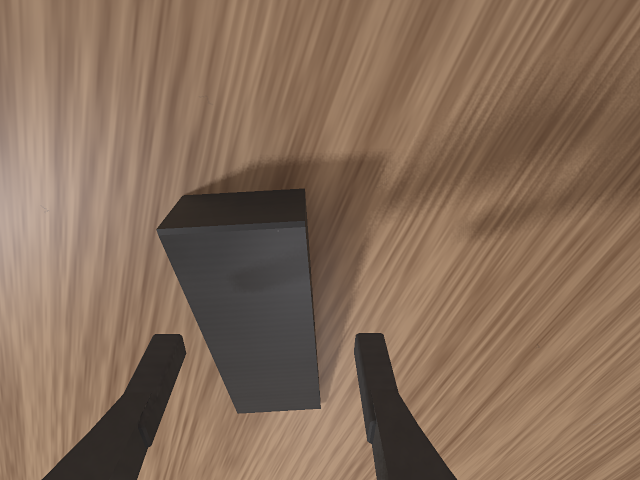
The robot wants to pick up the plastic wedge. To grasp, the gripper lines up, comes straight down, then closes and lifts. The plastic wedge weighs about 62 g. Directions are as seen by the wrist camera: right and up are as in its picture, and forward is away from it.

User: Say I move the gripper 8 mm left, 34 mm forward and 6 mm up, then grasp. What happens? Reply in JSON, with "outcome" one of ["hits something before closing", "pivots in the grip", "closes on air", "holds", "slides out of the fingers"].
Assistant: {"outcome": "holds"}

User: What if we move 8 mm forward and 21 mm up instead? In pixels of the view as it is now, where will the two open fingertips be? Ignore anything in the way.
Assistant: (195, 269) and (351, 269)

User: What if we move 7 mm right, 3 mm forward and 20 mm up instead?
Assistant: (213, 275) and (377, 275)

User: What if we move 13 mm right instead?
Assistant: (229, 343) and (397, 342)
